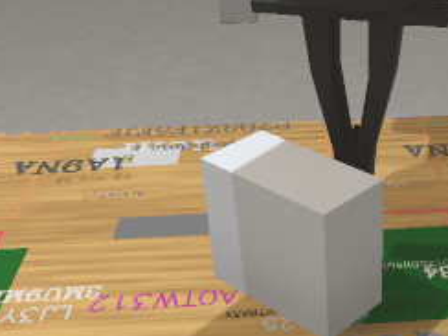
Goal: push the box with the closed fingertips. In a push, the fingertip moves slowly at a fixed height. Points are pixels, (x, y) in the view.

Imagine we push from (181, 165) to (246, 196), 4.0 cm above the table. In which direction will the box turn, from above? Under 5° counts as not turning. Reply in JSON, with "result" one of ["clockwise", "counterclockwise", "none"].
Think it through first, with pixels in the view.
In the view, it goes mostly right.
The center of mass is at (293, 231). Projected to the push's height, it's at (292, 218).
The push's line passes through the center of mass.
Pushing right, through the center of mass, slides it with almost no turn.
Answer: {"result": "none"}
